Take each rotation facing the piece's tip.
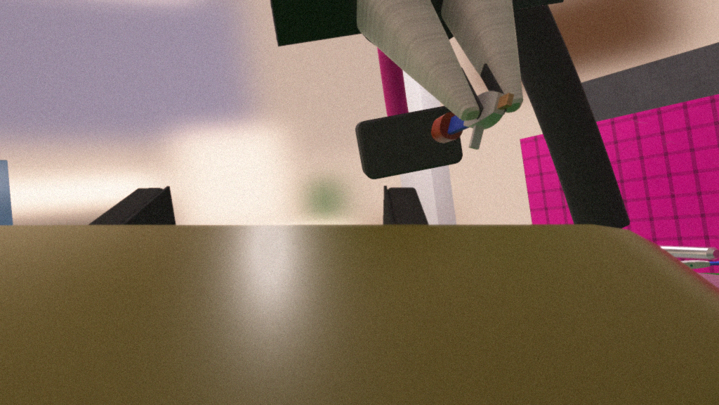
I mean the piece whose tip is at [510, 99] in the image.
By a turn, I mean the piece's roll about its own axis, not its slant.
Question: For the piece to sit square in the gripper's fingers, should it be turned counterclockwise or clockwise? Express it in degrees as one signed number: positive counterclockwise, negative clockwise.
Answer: 26

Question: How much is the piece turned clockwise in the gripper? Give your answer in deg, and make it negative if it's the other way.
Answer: 26
